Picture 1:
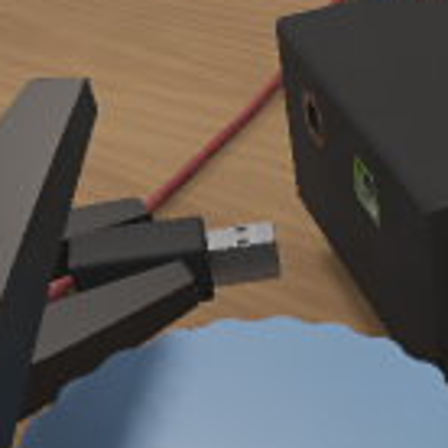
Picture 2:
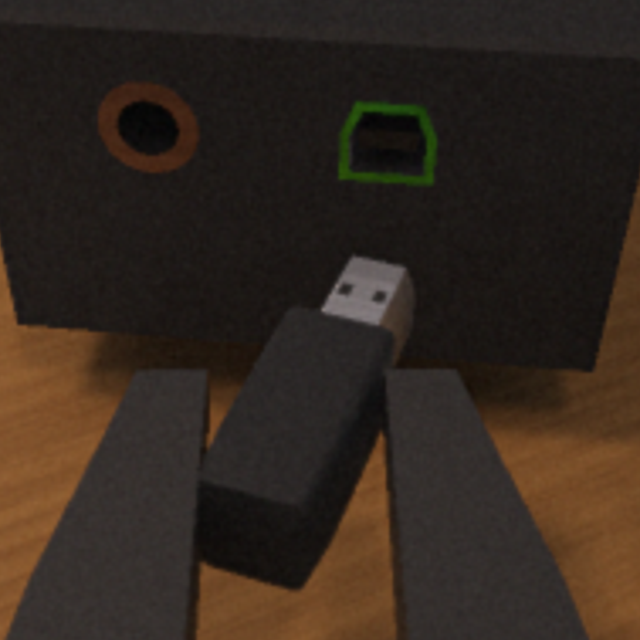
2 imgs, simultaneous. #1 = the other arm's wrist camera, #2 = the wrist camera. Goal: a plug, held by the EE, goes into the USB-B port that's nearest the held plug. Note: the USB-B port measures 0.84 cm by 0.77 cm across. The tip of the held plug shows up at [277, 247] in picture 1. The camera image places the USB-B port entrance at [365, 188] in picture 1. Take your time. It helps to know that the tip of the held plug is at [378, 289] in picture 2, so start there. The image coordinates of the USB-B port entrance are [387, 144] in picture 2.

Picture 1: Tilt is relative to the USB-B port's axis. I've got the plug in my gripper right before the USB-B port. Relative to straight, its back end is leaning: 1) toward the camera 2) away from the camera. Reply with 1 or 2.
2
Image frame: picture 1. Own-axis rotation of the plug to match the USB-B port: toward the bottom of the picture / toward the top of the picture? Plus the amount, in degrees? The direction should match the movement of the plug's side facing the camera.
0°
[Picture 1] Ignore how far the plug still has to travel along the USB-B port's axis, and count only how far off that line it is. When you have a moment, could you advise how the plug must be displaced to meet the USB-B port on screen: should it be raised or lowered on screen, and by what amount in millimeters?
Raised, 5.3 mm
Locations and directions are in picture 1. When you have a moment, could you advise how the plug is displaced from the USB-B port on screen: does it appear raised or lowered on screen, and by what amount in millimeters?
Lowered, 5.3 mm
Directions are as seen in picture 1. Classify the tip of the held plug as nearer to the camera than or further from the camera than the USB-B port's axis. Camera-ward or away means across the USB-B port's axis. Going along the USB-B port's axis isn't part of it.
further
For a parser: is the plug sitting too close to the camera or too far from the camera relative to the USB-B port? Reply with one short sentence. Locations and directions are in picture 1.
It is too far from the camera.
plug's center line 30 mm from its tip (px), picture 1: [107, 271]
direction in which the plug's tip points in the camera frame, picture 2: [0.35, -0.64, 0.68]
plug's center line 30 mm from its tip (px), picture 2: [273, 491]
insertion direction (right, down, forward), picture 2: [0.13, -0.69, 0.71]
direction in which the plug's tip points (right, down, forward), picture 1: [0.97, -0.13, 0.21]
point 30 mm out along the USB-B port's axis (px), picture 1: [201, 237]
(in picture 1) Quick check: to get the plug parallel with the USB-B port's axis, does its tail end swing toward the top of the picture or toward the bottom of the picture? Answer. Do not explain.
down
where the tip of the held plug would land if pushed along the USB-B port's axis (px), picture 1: [369, 218]
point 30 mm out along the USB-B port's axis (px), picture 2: [364, 320]
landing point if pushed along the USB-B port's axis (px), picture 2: [389, 192]
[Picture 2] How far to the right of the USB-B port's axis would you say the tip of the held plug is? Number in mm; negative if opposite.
0.9
